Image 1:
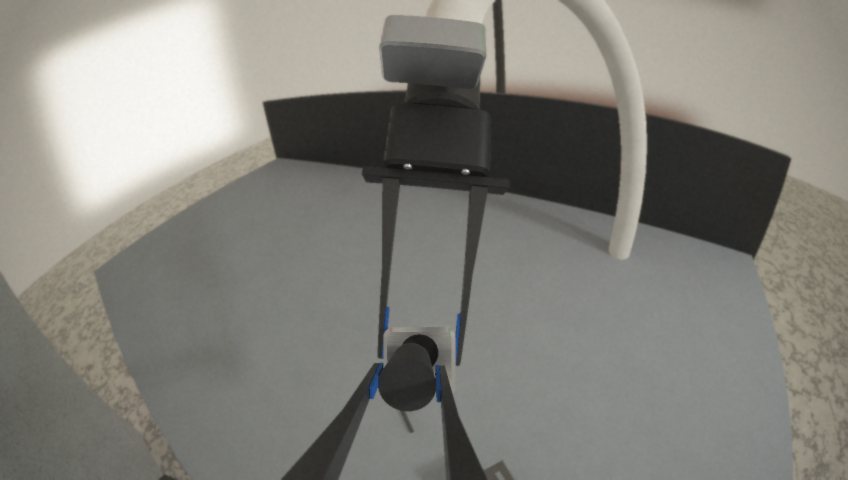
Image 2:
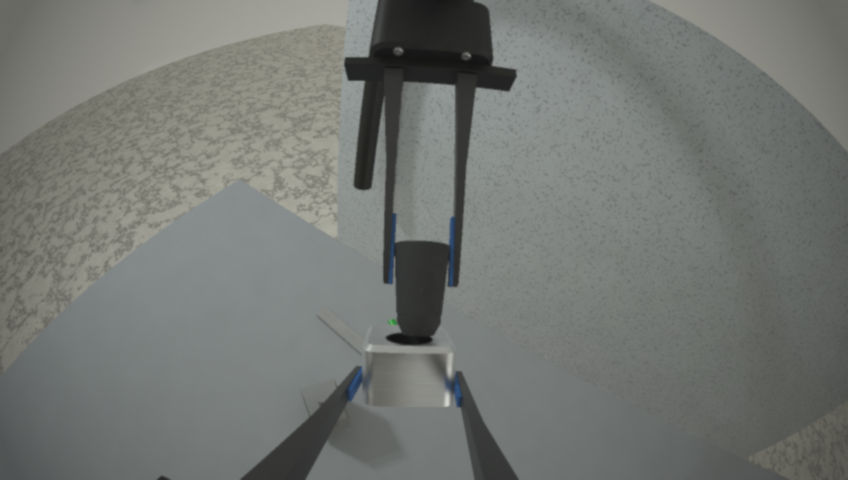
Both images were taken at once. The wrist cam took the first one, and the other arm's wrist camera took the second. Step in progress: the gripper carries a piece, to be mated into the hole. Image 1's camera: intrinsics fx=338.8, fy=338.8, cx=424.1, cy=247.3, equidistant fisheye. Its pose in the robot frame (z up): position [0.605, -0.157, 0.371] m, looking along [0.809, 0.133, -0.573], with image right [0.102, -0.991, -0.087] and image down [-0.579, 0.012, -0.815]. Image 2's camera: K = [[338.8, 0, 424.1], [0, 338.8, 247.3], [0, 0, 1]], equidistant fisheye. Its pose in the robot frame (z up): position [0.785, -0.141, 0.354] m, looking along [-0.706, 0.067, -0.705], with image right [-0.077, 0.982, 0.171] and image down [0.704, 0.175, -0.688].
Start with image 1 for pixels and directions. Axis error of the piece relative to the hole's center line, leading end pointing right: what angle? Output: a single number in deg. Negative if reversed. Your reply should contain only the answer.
1

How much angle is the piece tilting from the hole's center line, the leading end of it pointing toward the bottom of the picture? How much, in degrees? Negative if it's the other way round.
-9

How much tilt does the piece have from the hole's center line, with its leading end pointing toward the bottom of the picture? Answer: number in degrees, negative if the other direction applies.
-9

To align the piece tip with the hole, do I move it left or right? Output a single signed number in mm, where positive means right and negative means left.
4.0

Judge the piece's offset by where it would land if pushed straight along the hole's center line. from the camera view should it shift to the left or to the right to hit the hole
to the right

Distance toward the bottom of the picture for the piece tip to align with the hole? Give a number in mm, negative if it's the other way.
-2.3
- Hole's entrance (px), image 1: [419, 353]
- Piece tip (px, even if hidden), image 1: [411, 357]
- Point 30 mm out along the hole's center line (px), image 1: [418, 362]
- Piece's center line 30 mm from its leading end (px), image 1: [408, 377]
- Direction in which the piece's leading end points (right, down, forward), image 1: [0.01, 0.01, 1.00]
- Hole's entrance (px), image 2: [409, 338]
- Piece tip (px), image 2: [418, 334]
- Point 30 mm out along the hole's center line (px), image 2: [411, 268]
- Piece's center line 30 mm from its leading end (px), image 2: [421, 266]
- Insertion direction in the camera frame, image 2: [-0.04, 1.00, 0.01]
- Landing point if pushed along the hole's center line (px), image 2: [418, 337]
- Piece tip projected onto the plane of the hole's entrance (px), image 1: [411, 357]
